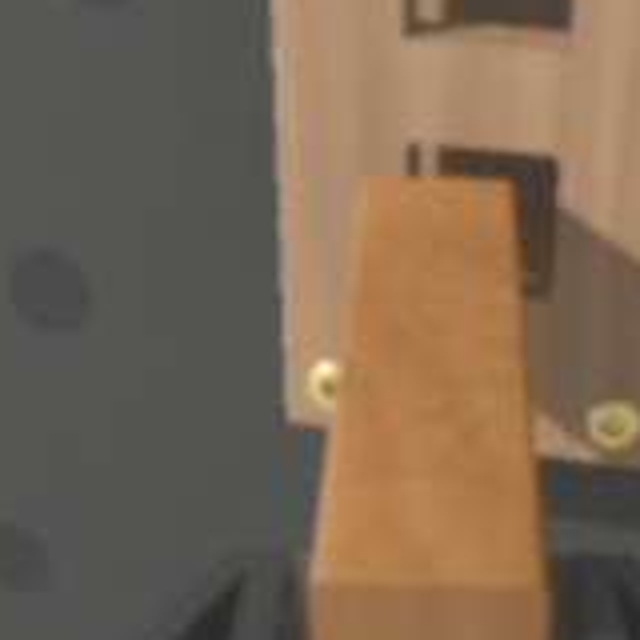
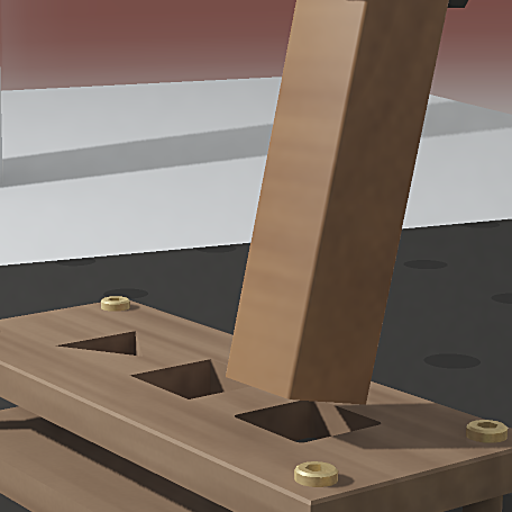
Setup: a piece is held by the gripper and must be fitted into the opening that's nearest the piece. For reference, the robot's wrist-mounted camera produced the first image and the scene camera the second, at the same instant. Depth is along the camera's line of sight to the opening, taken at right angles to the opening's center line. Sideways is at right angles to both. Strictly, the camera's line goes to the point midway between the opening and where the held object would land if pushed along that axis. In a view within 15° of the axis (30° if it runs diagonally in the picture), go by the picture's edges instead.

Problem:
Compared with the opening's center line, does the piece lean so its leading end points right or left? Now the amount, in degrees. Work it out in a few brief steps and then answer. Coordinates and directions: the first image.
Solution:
Leading end at (436, 250)
50 mm back along its center line: (430, 541)
If it were straight, that would be at (262, 534)
The difference has a component of 146.7 px right
At about 14.79 px/mm, that's 146.7 / 14.79 = 9.9 mm
Its tail end leans asin(9.9 / 50) = 11° that way, so its leading end points left
Answer: Left, 11°
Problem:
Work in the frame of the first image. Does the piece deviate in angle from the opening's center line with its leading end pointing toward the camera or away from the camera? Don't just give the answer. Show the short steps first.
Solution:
Leading end at (436, 250)
50 mm back along its center line: (430, 541)
If it were straight, that would be at (262, 534)
The difference has a component of 68.5 px toward the camera
At about 11.9 px/mm, that's 68.5 / 11.9 = 5.8 mm
Its tail end leans asin(5.8 / 50) = 7° that way, so its leading end points away from the camera
Answer: Away
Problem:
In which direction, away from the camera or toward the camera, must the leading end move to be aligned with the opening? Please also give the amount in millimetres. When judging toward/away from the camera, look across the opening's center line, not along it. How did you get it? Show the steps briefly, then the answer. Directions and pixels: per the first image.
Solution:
The first image: leading end at (436, 250), opening at (479, 223)
The second image: leading end at (295, 390), opening at (306, 419)
Let g be the gap along the axis, d the offset away from the first image's camera, and s the offset to the right in the first image
s ≈ -2.2 mm
In the first image it looks 4.1 mm out along the axis: 0.43 g + 0.91 d + 0.01 s = 4.1
In the second image it looks 3.9 mm out along the axis: 0.95 g - 0.3 d + 0.07 s = 3.9
Solving: g = 5.0 mm, d = 2.2 mm
Answer: Toward, 2.2 mm
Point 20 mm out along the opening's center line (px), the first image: (428, 312)
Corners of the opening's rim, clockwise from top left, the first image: (405, 141), (560, 155), (552, 302), (404, 286)
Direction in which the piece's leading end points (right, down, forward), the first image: [0.03, -0.54, 0.84]
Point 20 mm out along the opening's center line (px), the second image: (310, 275)
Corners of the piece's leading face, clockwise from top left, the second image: (223, 376), (300, 381), (368, 404), (289, 399)
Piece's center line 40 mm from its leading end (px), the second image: (354, 88)
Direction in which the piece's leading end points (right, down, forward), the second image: [-0.16, 0.97, 0.17]
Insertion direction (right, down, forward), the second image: [0.04, 0.96, 0.29]
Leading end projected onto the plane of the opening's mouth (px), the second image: (294, 425)
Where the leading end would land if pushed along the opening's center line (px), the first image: (448, 229)
